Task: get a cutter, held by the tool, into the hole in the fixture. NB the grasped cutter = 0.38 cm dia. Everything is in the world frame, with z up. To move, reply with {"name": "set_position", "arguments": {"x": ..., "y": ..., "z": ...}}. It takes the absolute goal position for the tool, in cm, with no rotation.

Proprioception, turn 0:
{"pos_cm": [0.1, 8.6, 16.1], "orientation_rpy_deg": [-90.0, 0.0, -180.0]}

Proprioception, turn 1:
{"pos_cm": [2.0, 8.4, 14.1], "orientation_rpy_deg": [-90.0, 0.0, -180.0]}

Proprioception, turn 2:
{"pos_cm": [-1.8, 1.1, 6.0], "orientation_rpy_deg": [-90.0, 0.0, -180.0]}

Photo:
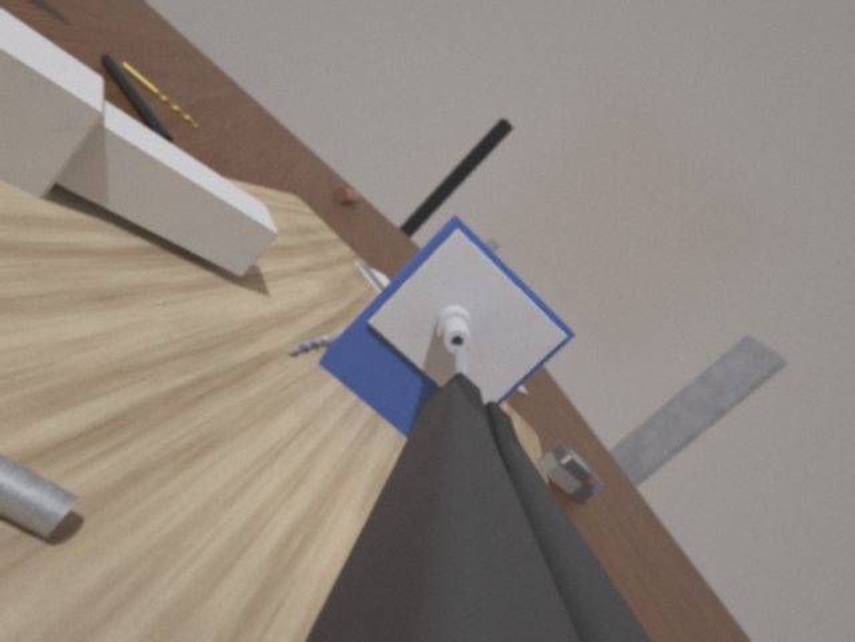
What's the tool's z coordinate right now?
6.0
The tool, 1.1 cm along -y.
{"name": "set_position", "arguments": {"x": -1.8, "y": 0.0, "z": 6.0}}
